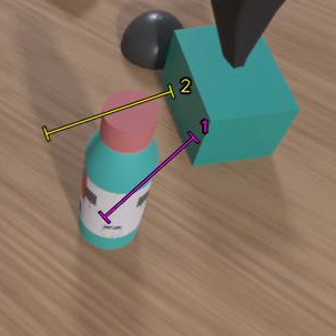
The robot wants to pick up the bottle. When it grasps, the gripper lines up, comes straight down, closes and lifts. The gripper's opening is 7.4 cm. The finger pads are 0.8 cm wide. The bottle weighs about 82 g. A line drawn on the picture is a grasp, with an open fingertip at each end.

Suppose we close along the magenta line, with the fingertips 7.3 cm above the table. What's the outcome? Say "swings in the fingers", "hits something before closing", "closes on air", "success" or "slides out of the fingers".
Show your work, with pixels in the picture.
Open fingertips: (104, 217) and (193, 137)
Way in: clear.
The fingers overlap it by 0.5 cm from their tips.
They meet a corner or a slope.
That's too steep for friction to hold.
Answer: slides out of the fingers
